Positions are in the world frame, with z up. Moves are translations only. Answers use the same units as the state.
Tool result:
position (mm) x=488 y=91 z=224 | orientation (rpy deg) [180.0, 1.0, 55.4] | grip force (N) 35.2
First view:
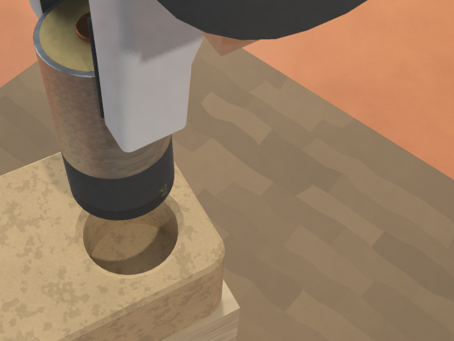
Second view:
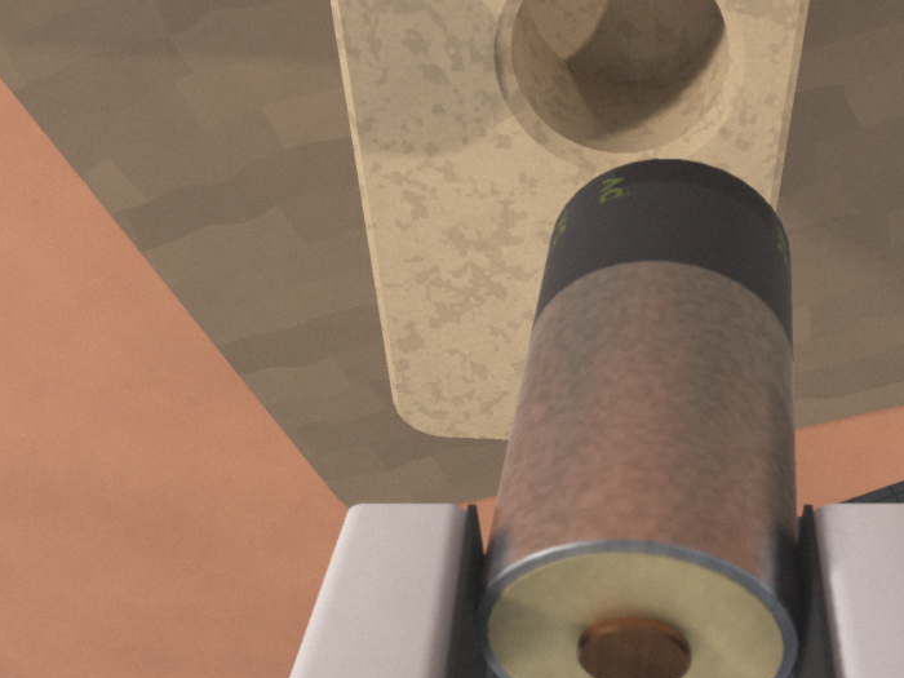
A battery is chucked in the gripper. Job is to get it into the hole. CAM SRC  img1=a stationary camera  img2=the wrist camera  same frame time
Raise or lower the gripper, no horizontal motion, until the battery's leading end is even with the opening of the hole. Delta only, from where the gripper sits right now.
x=0 y=0 z=-38
